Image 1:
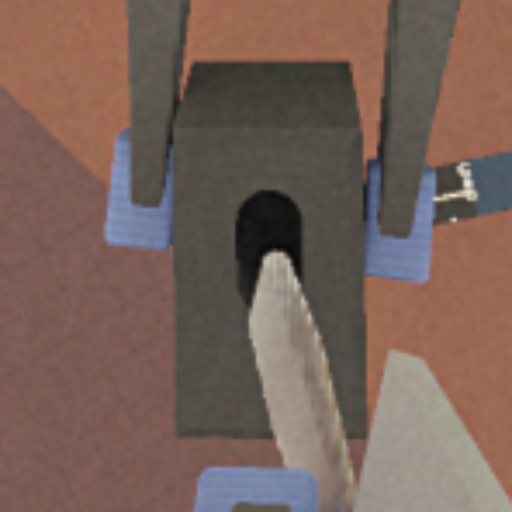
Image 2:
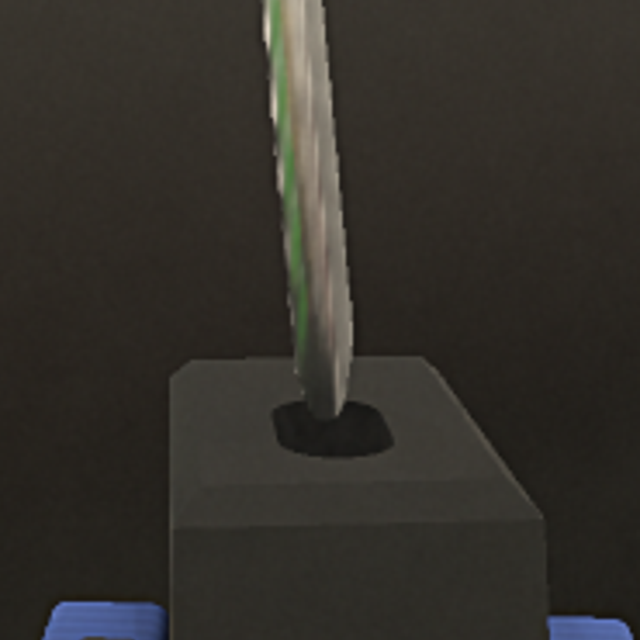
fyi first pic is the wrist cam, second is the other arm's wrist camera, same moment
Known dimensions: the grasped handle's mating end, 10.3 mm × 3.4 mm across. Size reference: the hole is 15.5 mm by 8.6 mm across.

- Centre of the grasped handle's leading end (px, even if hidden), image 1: x=267, y=287
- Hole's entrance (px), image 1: x=269, y=252
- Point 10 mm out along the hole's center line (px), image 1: x=268, y=280
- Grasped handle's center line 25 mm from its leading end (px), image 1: x=283, y=340
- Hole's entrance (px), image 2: x=331, y=426
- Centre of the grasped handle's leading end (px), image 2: x=330, y=403
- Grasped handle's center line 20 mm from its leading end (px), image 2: x=306, y=146
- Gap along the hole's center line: 1 mm
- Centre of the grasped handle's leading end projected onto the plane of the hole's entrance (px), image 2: x=330, y=411
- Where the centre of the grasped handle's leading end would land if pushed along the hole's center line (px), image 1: x=267, y=285

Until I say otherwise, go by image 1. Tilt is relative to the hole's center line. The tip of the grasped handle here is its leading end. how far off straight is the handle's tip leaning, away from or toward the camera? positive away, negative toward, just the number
+7°

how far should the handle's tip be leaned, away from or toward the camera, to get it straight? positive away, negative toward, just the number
-7°

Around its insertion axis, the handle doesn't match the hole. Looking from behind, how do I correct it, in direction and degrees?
Counter-clockwise by 16°

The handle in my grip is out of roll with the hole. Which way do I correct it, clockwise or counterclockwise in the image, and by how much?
Counterclockwise, by 16°.

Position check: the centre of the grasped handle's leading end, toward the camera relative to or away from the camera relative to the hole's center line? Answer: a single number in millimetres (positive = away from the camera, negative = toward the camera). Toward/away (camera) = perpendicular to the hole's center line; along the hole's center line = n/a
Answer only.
4

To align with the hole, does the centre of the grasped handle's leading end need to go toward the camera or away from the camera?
Toward
